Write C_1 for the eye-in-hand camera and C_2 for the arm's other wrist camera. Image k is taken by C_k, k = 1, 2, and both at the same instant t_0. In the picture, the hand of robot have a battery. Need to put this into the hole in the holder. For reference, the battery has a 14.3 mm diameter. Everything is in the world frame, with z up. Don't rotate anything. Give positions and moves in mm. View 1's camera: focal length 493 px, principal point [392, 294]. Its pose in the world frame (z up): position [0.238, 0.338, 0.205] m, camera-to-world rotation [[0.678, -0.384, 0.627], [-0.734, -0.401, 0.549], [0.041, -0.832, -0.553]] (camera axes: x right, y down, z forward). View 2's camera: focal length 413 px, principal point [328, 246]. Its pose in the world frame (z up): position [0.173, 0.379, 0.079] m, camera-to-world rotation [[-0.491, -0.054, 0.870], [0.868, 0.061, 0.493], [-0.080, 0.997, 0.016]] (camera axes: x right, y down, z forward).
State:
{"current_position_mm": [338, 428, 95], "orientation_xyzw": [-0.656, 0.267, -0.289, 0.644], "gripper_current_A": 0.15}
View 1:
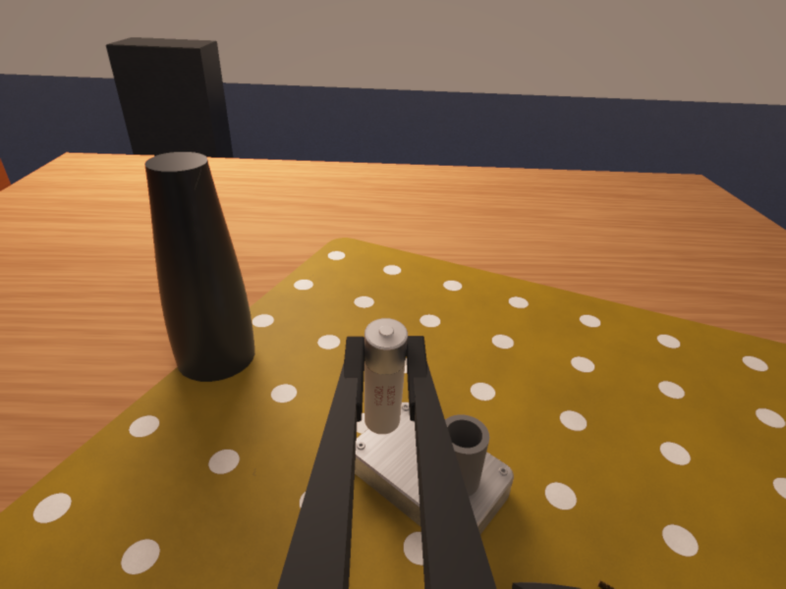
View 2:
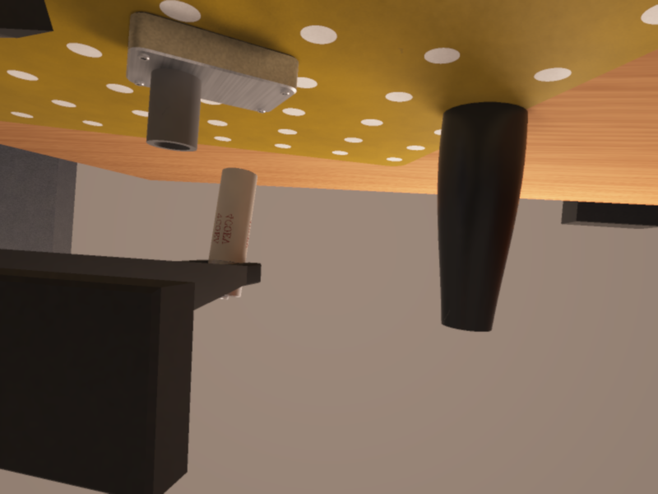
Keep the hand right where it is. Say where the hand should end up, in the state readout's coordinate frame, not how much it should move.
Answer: [338, 428, 95]
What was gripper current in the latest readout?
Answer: 0.15 A
